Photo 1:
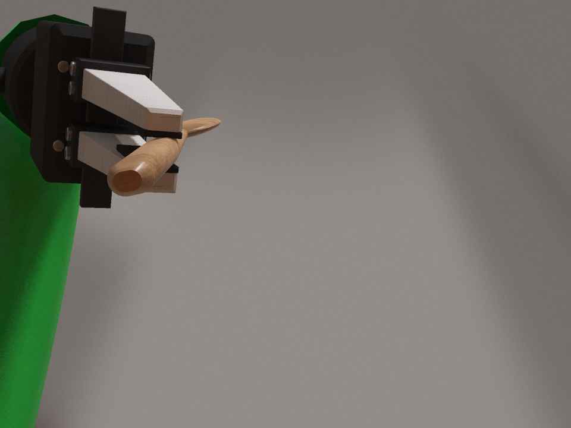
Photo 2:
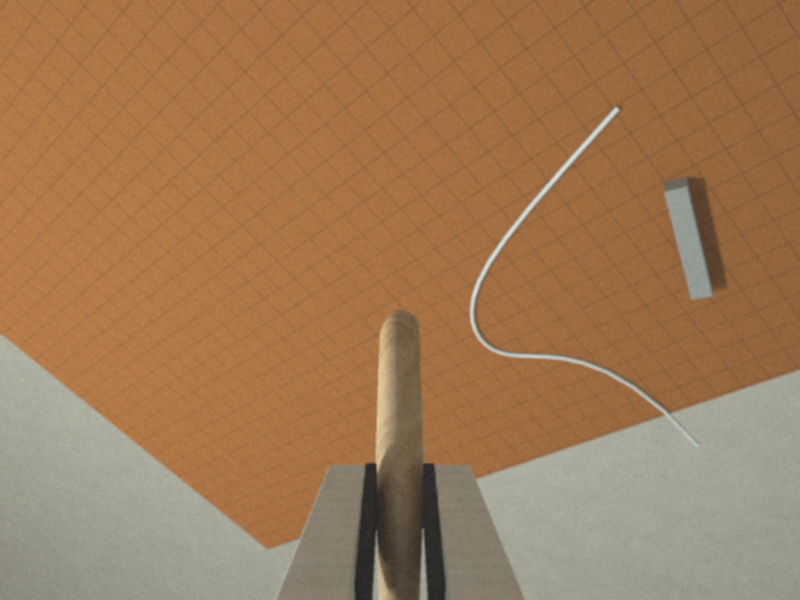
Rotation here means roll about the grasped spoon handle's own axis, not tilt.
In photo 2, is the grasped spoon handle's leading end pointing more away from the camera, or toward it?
Away

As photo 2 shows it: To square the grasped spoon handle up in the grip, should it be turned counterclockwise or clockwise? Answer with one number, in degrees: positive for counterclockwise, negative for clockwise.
19

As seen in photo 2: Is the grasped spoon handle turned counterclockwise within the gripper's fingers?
No

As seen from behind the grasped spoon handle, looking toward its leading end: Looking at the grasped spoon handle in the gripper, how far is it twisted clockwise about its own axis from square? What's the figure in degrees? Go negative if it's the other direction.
19

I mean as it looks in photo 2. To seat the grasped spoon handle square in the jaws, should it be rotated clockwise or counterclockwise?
Counterclockwise
